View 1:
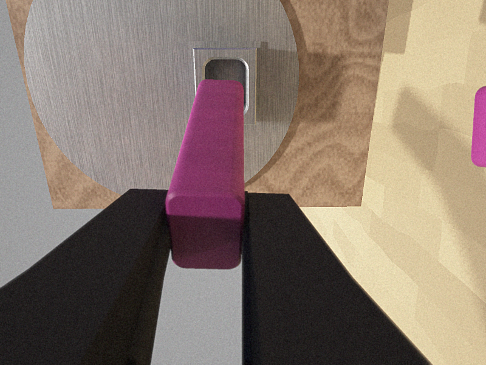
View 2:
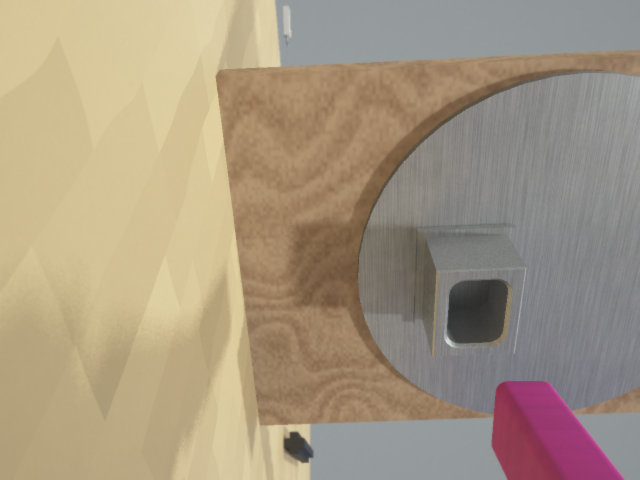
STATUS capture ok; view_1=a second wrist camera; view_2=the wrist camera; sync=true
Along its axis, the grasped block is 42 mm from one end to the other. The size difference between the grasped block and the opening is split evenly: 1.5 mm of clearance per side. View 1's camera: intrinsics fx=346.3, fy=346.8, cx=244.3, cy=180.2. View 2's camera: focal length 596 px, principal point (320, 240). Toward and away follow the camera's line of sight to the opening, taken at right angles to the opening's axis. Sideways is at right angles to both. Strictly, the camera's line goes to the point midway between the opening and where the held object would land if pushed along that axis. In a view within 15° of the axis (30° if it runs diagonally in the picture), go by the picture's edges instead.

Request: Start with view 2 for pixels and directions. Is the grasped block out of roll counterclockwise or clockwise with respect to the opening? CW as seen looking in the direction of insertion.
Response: clockwise
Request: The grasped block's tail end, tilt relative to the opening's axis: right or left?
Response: right
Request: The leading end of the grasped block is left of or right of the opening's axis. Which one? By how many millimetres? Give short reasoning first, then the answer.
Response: Leading end at (521, 416), opening at (477, 314)
Gap along the axis ≈ 33.1 mm
Pushed straight in, it lands at (477, 311)
Its miss has a component of 1.6 px right
Scale that way ≈ 4.43 px/mm
Offset = 1.6 / 4.43 = 0.4 mm
Final answer: right, 0.4 mm
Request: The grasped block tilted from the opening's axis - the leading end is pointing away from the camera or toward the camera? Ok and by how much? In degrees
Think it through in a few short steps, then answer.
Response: Leading end at (521, 416)
10 mm back along its center line: (540, 449)
If it were straight, that would be at (539, 460)
The difference has a component of 9.2 px toward the camera
At about 4.2 px/mm, that's 9.2 / 4.2 = 2.2 mm
Its tail end leans asin(2.2 / 10) = 13° that way, so its leading end points away from the camera
Final answer: away, 13 degrees
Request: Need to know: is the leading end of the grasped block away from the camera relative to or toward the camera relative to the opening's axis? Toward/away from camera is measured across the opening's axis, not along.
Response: toward
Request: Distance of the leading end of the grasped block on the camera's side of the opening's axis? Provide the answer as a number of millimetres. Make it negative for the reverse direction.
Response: 0.9
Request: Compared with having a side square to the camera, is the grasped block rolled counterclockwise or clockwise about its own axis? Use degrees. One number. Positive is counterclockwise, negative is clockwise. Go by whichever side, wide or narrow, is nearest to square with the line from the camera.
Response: -32
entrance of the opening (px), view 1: (225, 88)
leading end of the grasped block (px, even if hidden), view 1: (220, 109)
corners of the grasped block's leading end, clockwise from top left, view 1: (200, 80), (241, 82), (239, 136), (201, 134)
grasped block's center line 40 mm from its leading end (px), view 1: (206, 226)
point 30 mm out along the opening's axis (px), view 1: (221, 103)
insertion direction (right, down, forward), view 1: [-0.02, -0.37, 0.93]
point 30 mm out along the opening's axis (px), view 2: (515, 408)
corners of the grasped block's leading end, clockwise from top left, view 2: (497, 382), (550, 382), (543, 450), (492, 450)
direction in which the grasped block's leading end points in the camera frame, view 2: [0.00, -0.25, 0.97]
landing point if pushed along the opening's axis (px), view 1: (225, 91)
